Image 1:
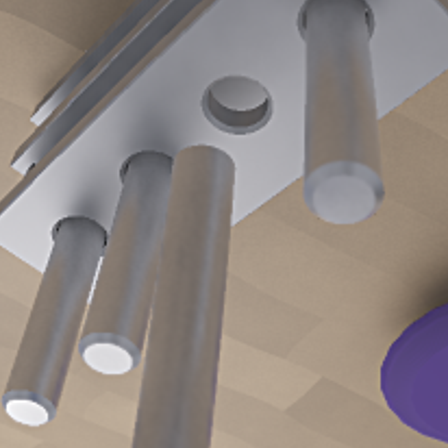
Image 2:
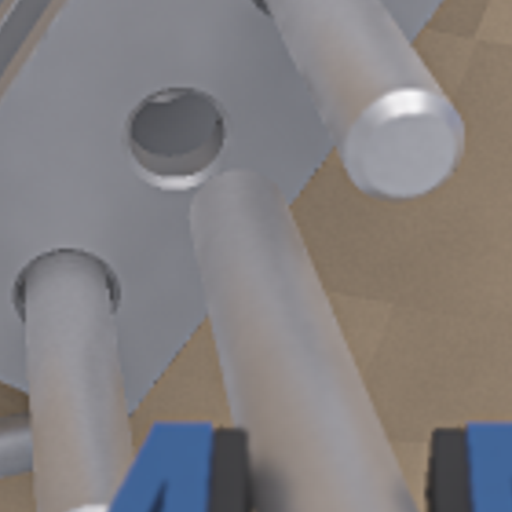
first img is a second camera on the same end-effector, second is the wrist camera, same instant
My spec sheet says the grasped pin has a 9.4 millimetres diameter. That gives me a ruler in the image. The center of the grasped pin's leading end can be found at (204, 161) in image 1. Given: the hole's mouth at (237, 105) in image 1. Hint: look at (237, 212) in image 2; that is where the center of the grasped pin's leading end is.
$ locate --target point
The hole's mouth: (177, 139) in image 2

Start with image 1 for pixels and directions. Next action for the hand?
Swing the grasped pin's tail end 3° left and 9° towards the camera, pivoting on its leading end. Shift the grasped pin 4 mm right. Then guide it straight in.
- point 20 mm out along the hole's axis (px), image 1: (227, 181)
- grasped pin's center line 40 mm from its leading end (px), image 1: (176, 402)
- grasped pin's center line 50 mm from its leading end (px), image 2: (324, 483)
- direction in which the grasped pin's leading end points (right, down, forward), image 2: [-0.17, -0.20, 0.97]
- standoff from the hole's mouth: 16 mm
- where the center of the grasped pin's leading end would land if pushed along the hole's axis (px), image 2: (213, 137)
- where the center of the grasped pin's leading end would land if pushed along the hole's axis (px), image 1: (214, 101)

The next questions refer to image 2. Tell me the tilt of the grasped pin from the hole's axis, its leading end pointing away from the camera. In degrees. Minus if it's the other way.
10
